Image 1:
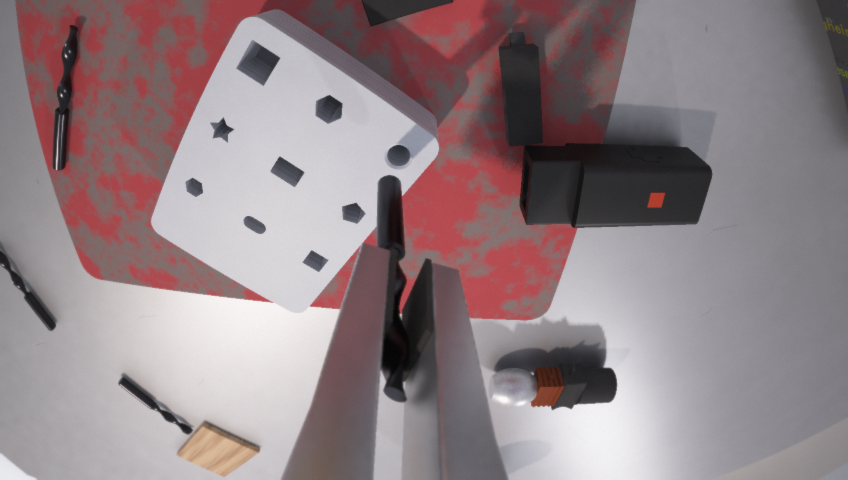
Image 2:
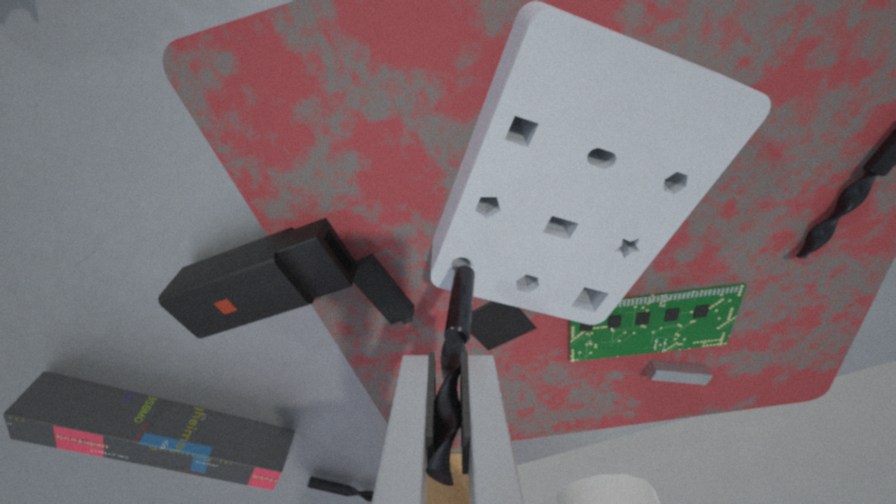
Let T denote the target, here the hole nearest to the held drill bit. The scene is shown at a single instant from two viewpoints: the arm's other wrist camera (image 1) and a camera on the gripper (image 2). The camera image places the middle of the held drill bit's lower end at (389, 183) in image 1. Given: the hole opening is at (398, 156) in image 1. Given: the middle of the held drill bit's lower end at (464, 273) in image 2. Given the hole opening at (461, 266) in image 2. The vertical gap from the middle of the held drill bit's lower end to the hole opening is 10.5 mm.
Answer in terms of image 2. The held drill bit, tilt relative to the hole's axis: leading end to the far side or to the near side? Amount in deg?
5.0 deg to the far side
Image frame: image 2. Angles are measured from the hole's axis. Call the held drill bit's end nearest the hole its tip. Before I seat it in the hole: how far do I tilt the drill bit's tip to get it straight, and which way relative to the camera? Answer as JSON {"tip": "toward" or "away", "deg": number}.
{"tip": "toward", "deg": 5.0}
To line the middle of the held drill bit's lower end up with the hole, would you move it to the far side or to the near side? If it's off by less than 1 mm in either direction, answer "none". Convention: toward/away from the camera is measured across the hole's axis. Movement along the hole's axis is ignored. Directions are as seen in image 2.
far side
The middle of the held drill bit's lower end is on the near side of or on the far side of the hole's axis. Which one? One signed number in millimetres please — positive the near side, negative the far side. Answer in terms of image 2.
5
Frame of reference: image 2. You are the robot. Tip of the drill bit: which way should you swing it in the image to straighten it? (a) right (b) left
b
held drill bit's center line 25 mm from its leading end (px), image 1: (390, 234)
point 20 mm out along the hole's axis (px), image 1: (395, 184)
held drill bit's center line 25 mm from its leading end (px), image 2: (459, 319)
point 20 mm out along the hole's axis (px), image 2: (462, 302)
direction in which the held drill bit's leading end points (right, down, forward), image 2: [0.10, -0.53, 0.84]
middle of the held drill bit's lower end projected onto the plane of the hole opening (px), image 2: (463, 255)
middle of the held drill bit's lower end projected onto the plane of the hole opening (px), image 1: (391, 169)
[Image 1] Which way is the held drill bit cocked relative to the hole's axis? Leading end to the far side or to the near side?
near side
